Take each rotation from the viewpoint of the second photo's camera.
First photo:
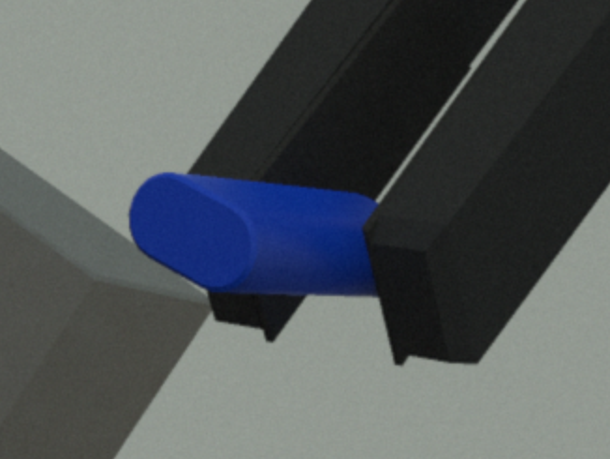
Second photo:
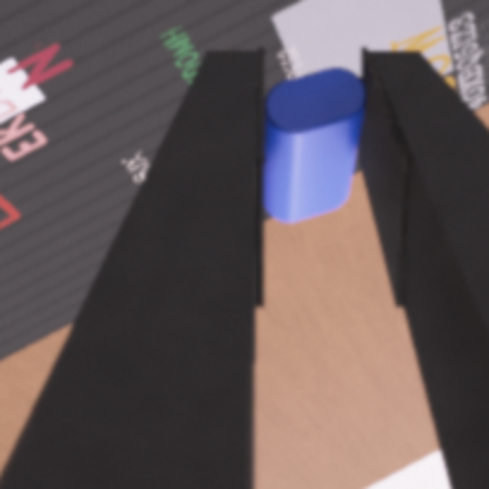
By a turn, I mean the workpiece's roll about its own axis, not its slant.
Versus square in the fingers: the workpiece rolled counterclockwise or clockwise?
Counterclockwise

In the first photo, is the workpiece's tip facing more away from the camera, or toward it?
Toward
